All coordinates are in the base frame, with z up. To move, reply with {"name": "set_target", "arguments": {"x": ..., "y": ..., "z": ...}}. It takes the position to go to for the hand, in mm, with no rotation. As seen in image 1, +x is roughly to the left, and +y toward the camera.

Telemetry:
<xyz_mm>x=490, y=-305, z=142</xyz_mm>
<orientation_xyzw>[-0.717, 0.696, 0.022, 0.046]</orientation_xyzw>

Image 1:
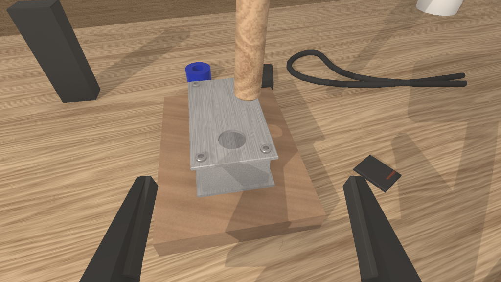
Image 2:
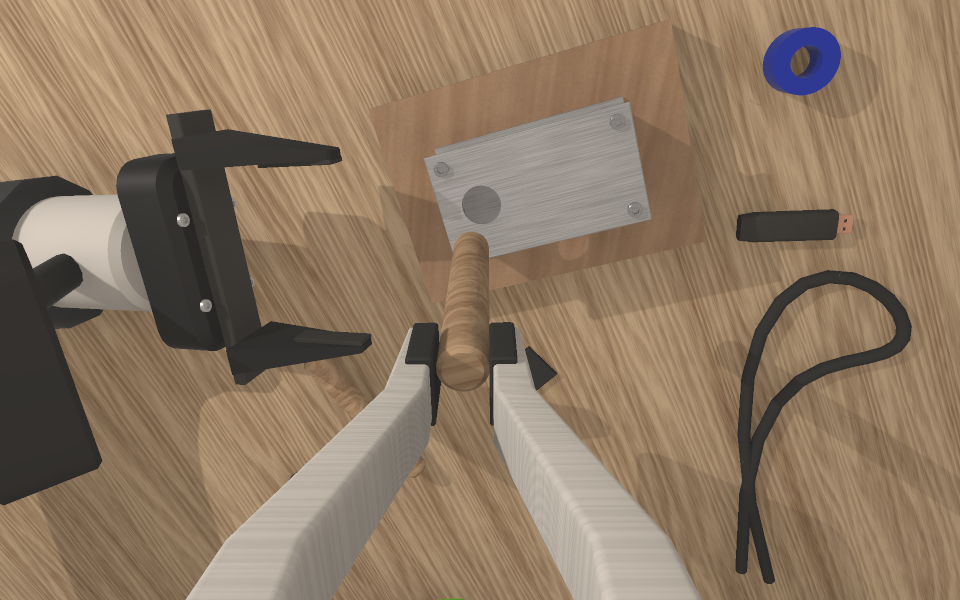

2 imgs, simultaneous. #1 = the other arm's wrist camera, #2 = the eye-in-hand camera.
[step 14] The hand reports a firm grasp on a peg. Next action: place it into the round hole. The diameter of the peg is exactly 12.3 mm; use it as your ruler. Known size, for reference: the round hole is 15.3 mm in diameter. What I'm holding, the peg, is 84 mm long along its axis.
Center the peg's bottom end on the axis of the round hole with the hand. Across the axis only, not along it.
{"name": "set_target", "arguments": {"x": 498, "y": -305, "z": 142}}
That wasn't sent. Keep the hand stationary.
{"name": "set_target", "arguments": {"x": 490, "y": -305, "z": 142}}
